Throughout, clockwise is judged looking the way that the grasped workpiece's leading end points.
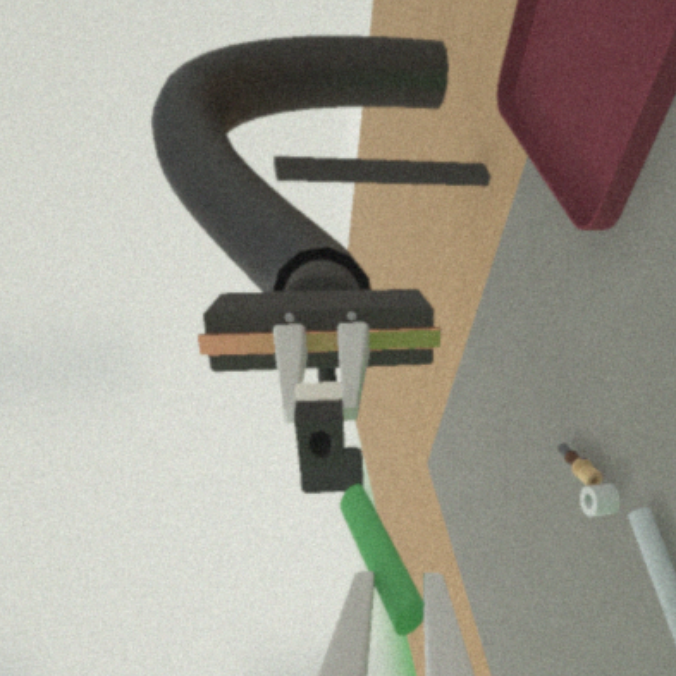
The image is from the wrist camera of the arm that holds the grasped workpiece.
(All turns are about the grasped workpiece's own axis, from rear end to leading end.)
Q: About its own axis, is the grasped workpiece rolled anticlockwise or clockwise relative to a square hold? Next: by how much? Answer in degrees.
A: 21° clockwise
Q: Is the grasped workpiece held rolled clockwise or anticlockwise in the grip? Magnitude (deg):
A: 21° clockwise
